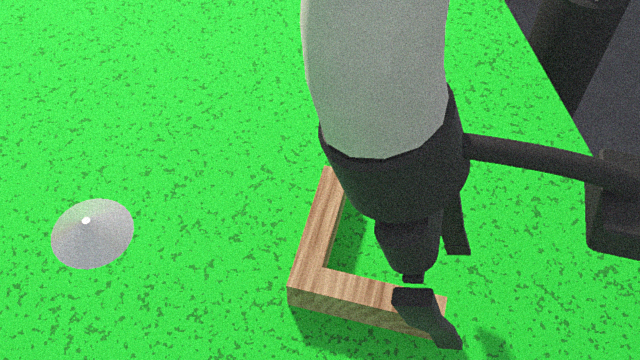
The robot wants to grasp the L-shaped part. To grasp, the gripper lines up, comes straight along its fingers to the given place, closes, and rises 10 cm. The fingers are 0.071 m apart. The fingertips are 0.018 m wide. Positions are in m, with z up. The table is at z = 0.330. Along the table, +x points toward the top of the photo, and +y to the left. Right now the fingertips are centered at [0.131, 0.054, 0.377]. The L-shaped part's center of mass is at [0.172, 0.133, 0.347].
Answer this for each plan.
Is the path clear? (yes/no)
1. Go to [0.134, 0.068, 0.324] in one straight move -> no
